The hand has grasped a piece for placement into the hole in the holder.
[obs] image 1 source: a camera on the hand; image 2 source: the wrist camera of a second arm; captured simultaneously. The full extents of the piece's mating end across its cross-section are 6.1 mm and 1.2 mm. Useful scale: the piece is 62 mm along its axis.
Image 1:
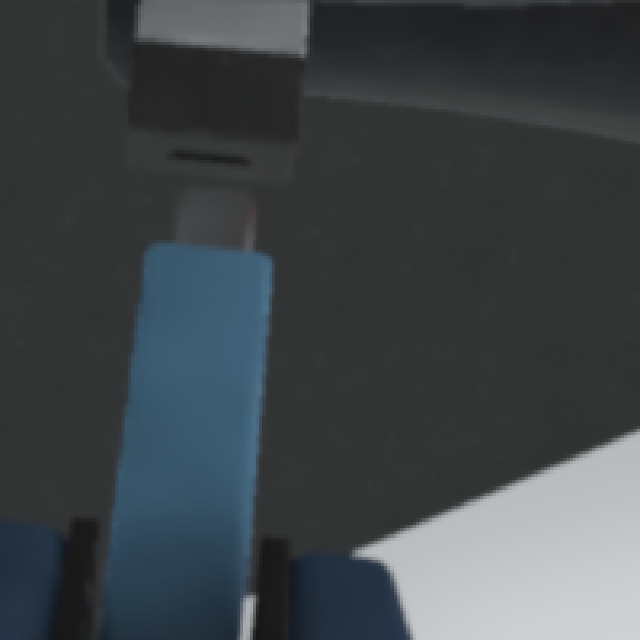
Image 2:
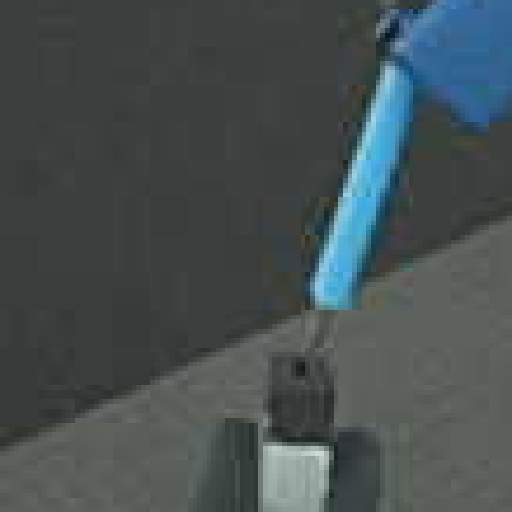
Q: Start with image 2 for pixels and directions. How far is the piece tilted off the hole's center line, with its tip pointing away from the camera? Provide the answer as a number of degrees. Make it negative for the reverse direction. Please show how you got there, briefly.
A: If it were straight, the piece would be seen about 73° from end-on
It's seen about 75° from end-on
Its back end leans 75 - 73 = 2° away from the camera, so its tip points towards the camera
Answer: -2

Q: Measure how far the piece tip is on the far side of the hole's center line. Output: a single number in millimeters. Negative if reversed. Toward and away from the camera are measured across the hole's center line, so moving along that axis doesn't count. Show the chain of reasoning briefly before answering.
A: Image 2: tip at (312, 345), hole at (301, 368)
Image 1: tip at (215, 192), hole at (209, 158)
Let g be the gap along the axis, d the offset away from image 2's camera, and s the offset to the right in image 2
s ≈ 1.0 mm
In image 2 it looks 2.8 mm out along the axis: 0.95 g + 0.31 d = 2.8
In image 1 it looks 0.7 mm across the axis (right is positive): -1.0 d + 0.08 s = 0.7
Solving: g = 3.1 mm, d = -0.6 mm
Answer: -0.6

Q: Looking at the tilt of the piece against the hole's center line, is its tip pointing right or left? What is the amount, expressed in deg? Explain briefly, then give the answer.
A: Tip at (312, 345)
30 mm back along its center line: (389, 117)
If it were straight, that would be at (335, 106)
The difference has a component of 54.2 px right
At about 8.07 px/mm, that's 54.2 / 8.07 = 6.7 mm
Its back end leans asin(6.7 / 30) = 13° that way, so its tip points left
Answer: left, 13°
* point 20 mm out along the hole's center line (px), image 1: (183, 412)
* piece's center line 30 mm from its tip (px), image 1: (178, 560)
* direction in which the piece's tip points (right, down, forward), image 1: [0.09, -0.82, 0.56]
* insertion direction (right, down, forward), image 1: [0.09, -0.93, 0.36]
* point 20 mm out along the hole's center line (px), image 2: (317, 210)
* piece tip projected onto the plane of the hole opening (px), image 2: (309, 371)
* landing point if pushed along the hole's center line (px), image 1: (219, 153)

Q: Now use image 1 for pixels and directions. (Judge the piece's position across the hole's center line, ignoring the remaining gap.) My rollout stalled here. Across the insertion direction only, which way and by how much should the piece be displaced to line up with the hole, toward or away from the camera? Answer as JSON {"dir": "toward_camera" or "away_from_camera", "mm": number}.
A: {"dir": "away_from_camera", "mm": 1.0}
